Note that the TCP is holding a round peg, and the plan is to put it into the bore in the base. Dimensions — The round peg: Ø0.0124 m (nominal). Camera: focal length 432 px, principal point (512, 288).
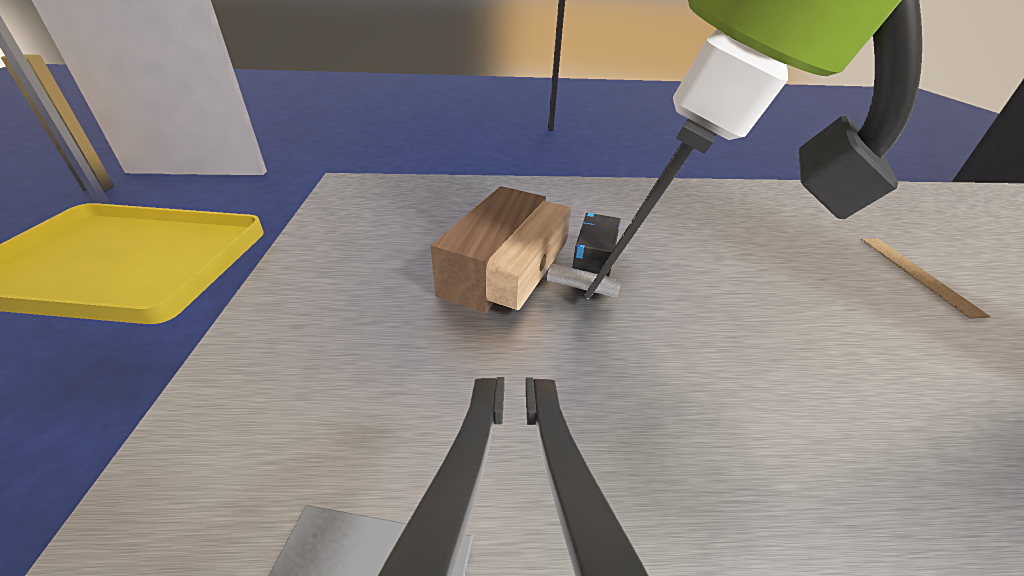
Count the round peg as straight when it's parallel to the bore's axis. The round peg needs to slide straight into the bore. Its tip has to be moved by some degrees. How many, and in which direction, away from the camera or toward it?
5 degrees, away from the camera.

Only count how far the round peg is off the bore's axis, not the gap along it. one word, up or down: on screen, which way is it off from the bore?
down

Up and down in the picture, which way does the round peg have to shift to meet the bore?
Up

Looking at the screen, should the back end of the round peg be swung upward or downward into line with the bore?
downward

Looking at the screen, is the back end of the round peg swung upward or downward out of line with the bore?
upward
